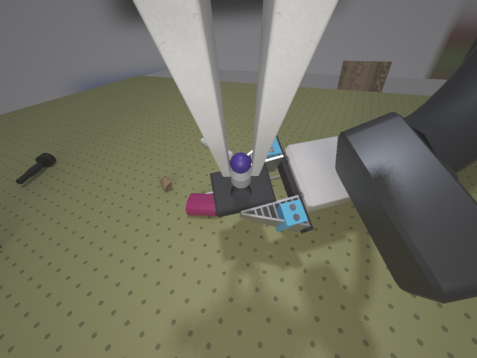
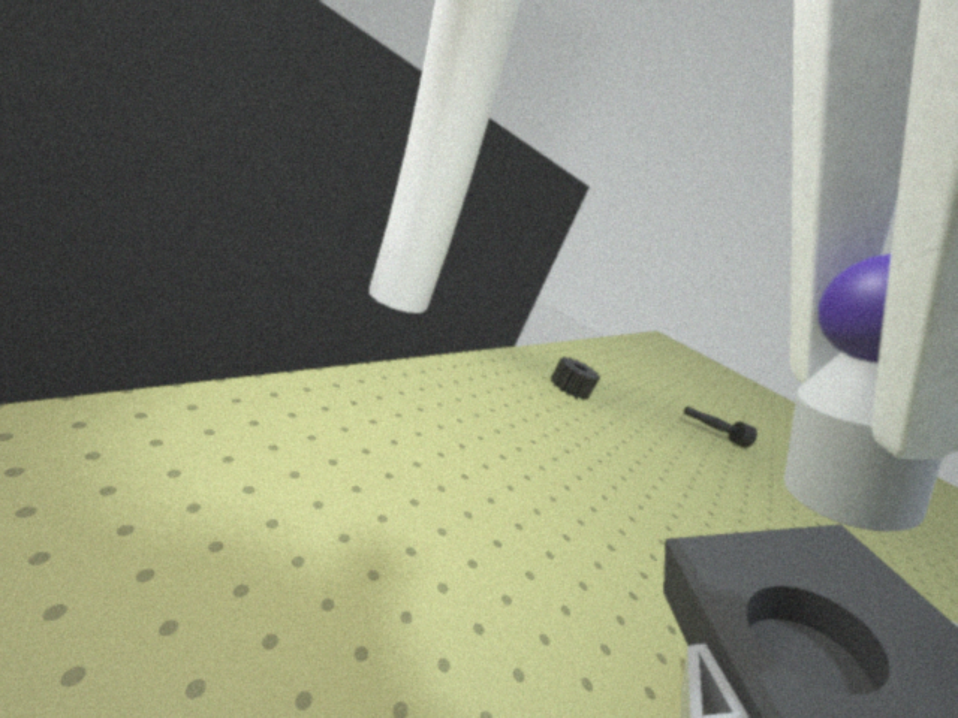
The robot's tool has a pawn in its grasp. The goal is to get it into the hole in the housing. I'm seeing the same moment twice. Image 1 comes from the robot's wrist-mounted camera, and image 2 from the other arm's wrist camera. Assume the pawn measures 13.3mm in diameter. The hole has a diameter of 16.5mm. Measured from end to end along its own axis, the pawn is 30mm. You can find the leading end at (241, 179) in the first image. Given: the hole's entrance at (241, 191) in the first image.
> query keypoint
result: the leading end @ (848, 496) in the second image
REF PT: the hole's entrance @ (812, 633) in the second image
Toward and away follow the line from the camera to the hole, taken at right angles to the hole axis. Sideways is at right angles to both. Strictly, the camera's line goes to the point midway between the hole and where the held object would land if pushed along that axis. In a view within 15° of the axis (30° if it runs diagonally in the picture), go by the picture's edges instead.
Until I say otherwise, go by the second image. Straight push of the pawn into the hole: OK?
Yes. It's lined up and straight, so slide it straight in.
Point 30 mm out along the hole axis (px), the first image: (240, 177)
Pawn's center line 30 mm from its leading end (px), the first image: (240, 158)
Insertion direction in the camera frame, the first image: [0.00, 0.38, 0.92]
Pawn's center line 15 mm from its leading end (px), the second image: (871, 389)
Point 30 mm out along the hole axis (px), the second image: (848, 461)
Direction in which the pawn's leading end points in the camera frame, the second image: [0.12, 0.94, 0.33]
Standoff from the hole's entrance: 24.8 mm
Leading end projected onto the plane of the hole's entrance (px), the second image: (818, 634)
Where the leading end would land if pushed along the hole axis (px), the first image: (241, 190)
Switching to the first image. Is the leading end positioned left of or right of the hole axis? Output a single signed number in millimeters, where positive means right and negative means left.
0.0
